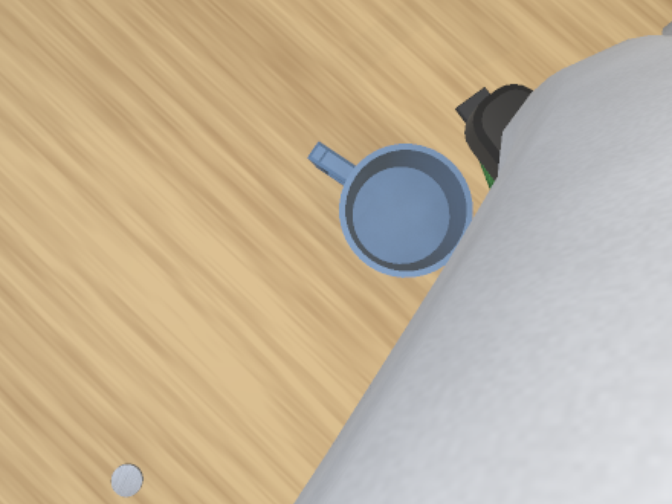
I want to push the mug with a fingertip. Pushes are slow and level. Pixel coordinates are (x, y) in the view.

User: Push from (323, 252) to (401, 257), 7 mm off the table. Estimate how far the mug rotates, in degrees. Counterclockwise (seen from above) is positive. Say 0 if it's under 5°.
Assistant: 39
